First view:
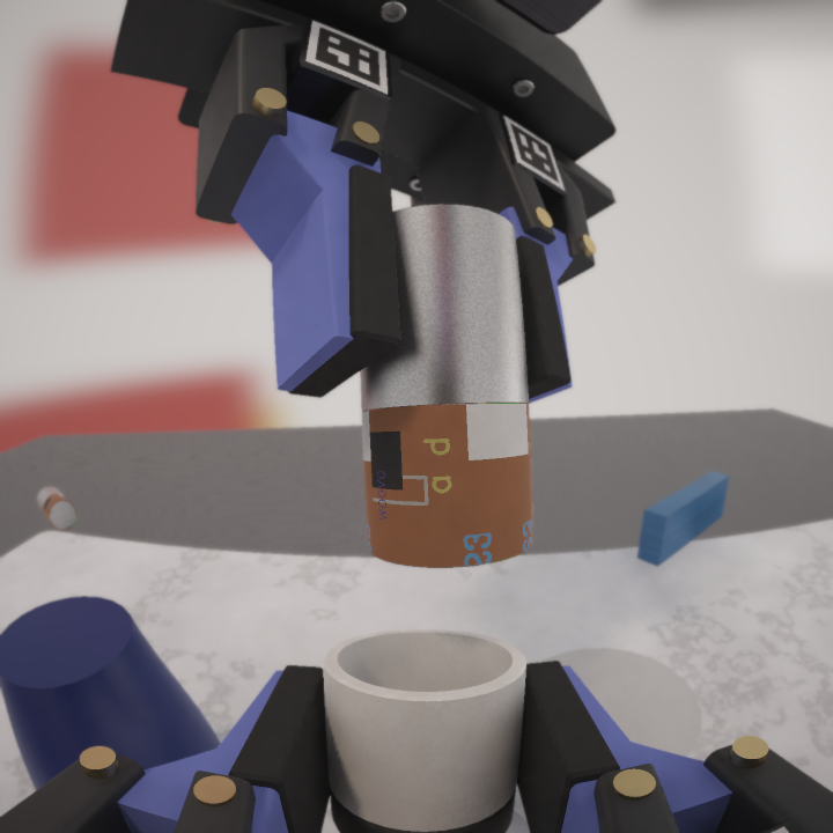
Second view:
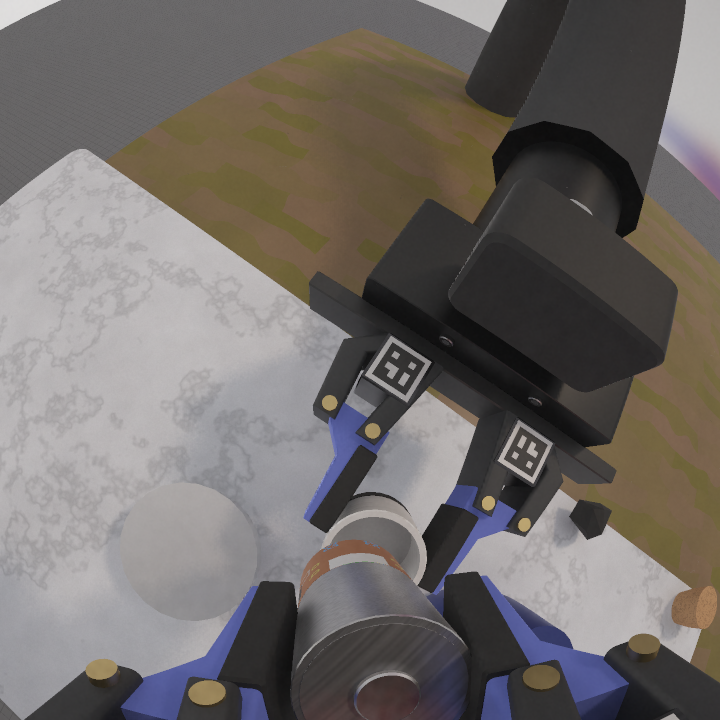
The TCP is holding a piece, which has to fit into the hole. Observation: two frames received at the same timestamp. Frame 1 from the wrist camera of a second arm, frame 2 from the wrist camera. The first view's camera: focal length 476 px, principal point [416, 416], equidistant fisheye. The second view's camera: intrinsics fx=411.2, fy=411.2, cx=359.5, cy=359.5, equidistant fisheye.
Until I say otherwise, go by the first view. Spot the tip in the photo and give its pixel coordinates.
[450, 545]

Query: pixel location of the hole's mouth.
[424, 657]

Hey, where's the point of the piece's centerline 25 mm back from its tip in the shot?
[444, 387]

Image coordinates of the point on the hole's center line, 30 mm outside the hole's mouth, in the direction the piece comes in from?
[427, 464]

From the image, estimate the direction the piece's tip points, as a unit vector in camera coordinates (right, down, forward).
[0.04, 1.00, -0.02]

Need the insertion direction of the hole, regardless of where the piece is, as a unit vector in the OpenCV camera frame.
[-0.01, 0.99, -0.15]

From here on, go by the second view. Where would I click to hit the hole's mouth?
[373, 560]

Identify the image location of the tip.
[352, 588]

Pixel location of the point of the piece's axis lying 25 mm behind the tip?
[364, 627]

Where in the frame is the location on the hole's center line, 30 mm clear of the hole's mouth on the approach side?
[377, 604]

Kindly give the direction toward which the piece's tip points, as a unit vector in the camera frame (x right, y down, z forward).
[-0.11, 0.22, 0.97]

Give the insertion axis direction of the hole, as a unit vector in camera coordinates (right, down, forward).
[0.00, 0.15, 0.99]

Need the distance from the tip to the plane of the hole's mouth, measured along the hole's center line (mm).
17.2

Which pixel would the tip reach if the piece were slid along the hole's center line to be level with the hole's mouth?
[353, 565]

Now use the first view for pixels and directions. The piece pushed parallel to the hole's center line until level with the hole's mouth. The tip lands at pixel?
[448, 648]

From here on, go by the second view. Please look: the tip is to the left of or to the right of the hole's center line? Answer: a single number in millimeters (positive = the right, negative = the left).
-5.7

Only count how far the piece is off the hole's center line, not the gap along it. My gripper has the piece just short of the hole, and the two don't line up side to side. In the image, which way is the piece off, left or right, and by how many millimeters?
Left, 5.7 mm

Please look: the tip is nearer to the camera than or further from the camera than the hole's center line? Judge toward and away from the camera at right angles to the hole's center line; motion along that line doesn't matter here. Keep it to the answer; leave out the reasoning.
Further

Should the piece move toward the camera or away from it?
toward

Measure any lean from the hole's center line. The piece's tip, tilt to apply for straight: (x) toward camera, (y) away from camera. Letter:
x

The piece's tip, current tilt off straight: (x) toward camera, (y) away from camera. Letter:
y

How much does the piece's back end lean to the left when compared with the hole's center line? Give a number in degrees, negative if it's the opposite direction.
-7

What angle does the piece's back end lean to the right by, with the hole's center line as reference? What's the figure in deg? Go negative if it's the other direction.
+7

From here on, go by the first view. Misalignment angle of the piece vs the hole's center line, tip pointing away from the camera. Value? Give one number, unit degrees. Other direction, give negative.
+7

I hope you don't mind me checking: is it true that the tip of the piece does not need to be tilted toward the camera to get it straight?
No

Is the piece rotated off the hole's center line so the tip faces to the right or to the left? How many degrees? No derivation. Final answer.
3° right
